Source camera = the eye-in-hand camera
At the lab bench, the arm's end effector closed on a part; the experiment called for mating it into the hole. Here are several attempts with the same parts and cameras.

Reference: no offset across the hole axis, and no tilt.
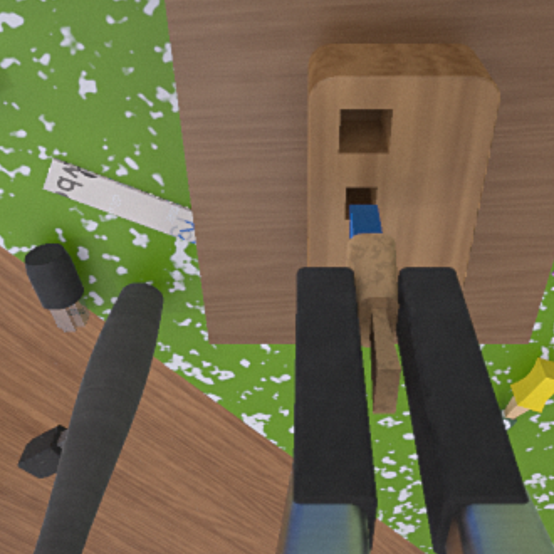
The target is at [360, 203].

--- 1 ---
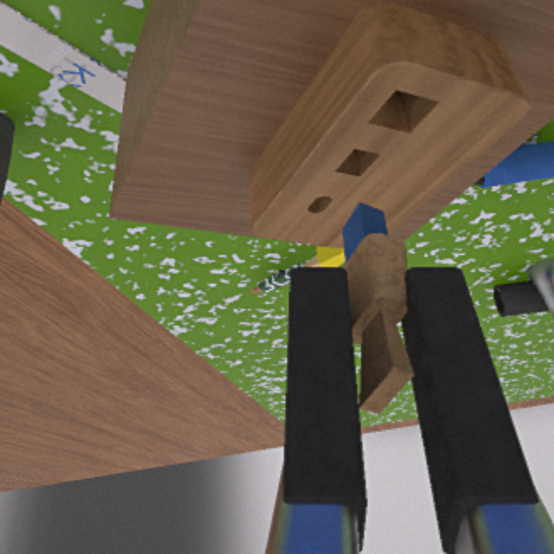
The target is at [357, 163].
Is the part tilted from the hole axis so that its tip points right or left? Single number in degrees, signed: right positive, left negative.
2

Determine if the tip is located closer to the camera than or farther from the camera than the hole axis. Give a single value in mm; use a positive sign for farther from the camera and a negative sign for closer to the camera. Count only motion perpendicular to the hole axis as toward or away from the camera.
2

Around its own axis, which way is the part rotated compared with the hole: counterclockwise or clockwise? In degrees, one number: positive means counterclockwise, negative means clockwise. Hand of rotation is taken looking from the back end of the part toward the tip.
0

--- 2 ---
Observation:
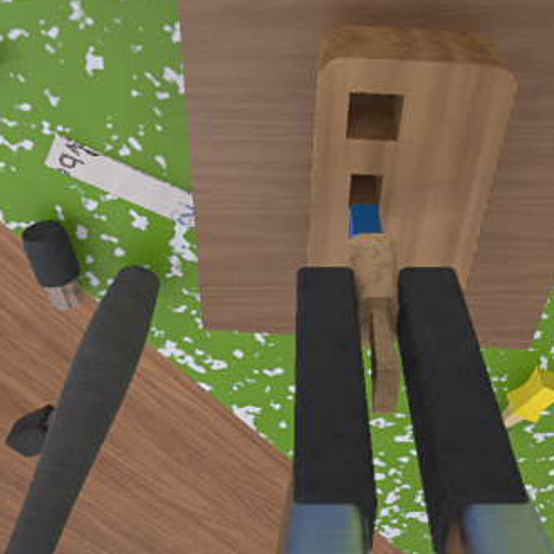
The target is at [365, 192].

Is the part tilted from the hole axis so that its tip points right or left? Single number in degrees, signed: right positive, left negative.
-2

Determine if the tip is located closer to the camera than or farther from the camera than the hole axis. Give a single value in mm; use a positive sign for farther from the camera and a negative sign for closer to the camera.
4

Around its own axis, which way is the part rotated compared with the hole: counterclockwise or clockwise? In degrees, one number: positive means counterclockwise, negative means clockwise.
2

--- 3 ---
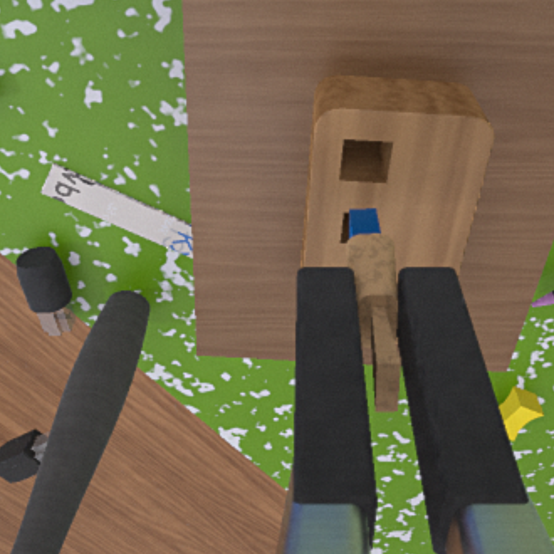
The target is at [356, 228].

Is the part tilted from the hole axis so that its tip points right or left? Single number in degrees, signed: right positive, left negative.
-1

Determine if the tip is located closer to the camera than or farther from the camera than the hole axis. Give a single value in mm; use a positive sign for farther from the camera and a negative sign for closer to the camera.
-7

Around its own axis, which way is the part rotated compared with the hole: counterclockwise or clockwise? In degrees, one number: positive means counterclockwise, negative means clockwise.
6
